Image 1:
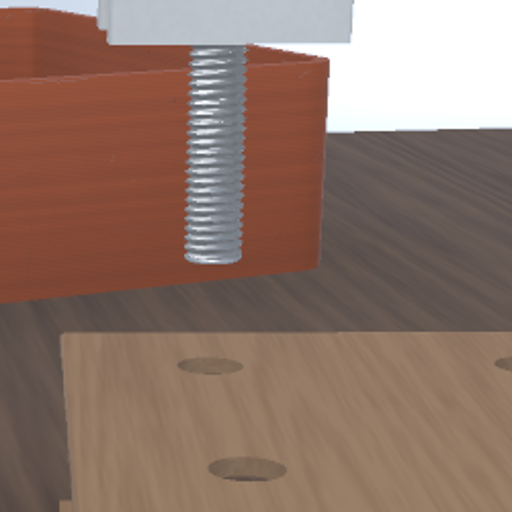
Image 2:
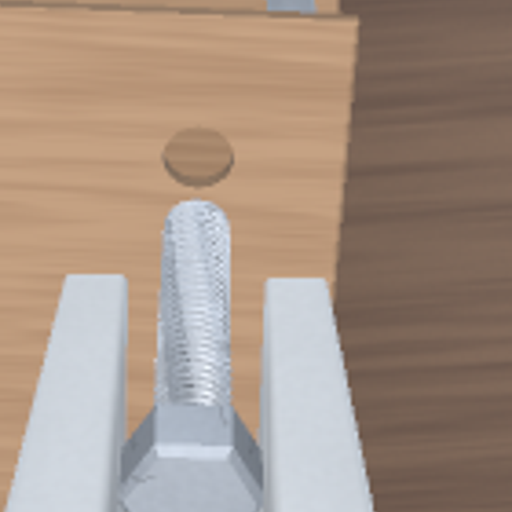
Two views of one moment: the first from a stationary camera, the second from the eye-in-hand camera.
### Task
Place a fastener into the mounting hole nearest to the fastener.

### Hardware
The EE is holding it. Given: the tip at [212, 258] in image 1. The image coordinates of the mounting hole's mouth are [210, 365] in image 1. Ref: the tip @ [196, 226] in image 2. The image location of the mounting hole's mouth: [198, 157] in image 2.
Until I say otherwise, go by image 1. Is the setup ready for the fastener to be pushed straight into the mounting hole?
Yes. It's lined up and straight, so guide it straight in.
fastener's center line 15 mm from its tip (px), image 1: [216, 109]
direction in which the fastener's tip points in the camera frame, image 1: [0.01, 0.95, 0.32]
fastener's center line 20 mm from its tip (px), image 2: [193, 378]
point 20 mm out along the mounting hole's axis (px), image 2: [195, 288]
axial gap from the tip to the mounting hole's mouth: 11.3 mm
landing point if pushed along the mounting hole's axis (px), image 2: [198, 156]
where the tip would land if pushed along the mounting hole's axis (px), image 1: [209, 365]
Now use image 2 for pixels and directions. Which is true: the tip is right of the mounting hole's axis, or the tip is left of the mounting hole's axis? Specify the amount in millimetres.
0.0 mm
